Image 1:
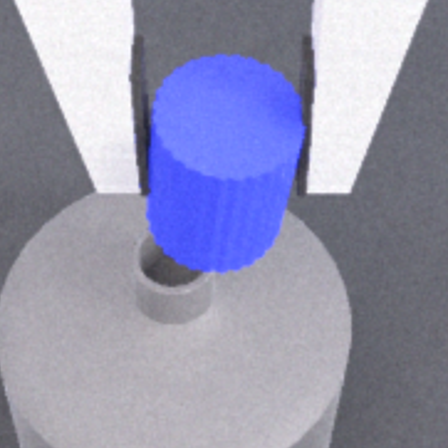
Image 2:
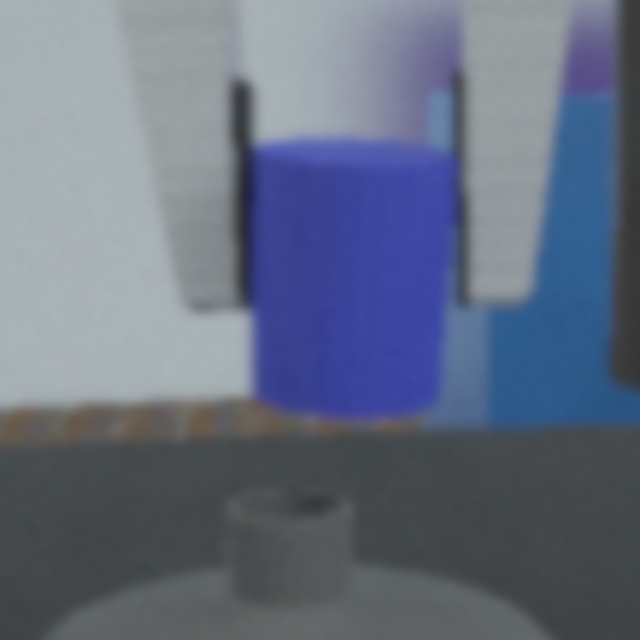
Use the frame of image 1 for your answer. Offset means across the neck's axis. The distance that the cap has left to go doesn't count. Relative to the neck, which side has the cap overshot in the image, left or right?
Right
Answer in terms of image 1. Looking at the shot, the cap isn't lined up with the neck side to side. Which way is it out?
Right
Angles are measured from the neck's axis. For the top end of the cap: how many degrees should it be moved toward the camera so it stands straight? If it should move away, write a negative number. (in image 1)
-5°
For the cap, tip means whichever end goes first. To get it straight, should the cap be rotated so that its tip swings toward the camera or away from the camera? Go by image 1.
Toward the camera
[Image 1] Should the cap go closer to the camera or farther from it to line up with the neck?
Farther
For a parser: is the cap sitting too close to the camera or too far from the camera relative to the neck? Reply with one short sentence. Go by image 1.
It is too close to the camera.
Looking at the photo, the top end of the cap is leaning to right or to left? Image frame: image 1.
right
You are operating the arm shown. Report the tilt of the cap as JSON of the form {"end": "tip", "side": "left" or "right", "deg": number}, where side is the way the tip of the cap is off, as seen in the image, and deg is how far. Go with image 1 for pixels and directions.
{"end": "tip", "side": "left", "deg": 4}
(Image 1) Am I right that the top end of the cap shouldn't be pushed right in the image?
Yes
